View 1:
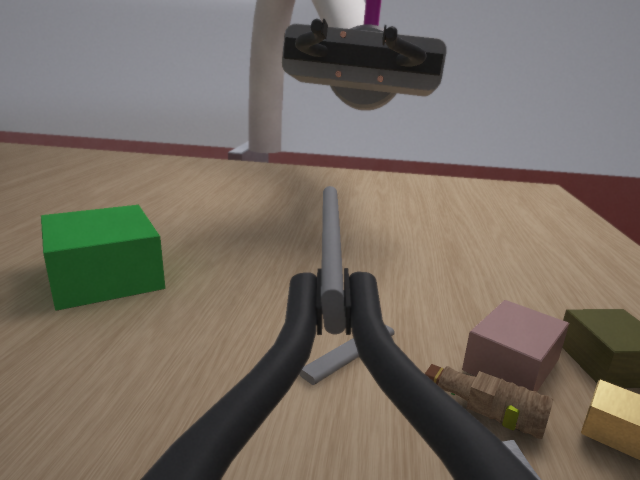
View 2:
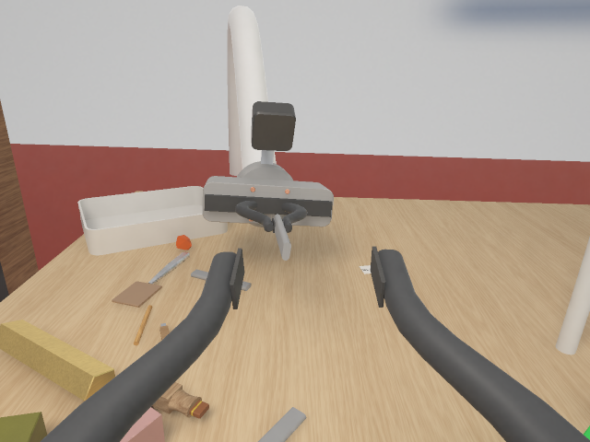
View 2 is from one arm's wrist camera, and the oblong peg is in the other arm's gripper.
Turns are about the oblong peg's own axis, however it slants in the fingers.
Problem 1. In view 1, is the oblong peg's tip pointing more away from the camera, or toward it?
Away

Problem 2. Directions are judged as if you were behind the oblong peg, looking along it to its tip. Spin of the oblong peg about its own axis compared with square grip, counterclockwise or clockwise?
Counterclockwise

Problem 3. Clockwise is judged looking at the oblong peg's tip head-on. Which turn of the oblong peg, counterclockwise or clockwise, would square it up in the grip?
Counterclockwise
